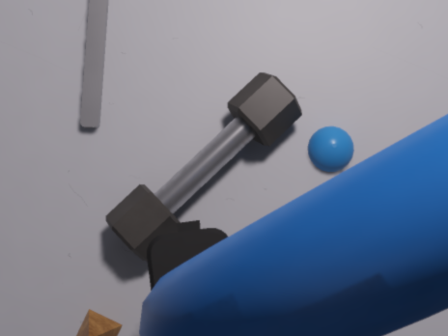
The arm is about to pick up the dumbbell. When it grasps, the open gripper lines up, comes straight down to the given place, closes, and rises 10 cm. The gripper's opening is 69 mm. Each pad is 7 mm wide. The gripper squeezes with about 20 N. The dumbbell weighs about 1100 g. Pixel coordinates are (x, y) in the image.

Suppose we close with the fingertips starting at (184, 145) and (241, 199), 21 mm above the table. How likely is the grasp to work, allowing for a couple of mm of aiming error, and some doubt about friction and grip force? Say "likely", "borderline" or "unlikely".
likely
